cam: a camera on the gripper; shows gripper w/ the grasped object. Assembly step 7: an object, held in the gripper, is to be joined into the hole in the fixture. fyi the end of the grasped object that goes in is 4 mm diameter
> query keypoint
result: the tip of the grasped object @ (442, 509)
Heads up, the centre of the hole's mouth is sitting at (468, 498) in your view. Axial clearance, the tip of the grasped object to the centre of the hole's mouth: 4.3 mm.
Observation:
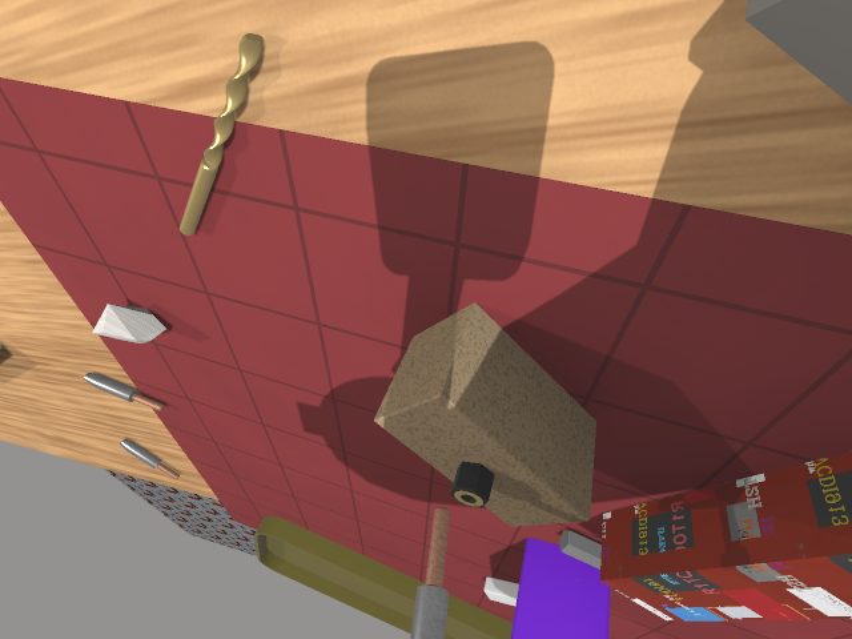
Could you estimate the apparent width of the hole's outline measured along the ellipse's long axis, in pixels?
17

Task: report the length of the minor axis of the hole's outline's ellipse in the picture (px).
7

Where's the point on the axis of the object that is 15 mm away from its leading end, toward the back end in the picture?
(434, 575)

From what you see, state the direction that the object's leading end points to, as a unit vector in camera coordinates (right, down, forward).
[0.15, -0.71, 0.68]

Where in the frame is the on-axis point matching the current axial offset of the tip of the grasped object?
(464, 515)

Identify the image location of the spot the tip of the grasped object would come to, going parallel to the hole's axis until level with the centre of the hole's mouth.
(447, 493)

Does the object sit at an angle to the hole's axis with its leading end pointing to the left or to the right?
Left

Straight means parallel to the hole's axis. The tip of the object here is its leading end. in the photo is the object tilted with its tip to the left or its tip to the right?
left

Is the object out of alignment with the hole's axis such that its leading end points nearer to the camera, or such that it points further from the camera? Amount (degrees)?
0°
